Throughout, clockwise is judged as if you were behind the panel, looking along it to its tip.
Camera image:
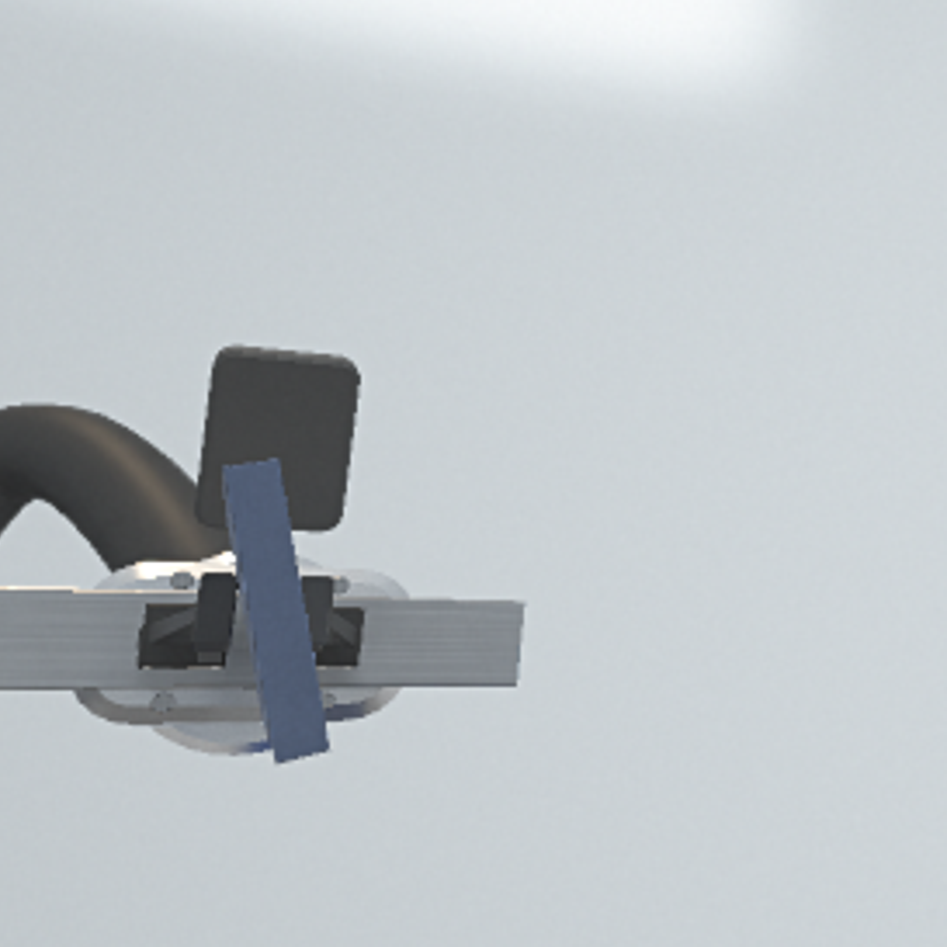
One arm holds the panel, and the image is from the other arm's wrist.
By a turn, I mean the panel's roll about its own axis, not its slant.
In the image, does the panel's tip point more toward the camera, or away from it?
toward
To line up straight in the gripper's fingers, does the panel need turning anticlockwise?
yes
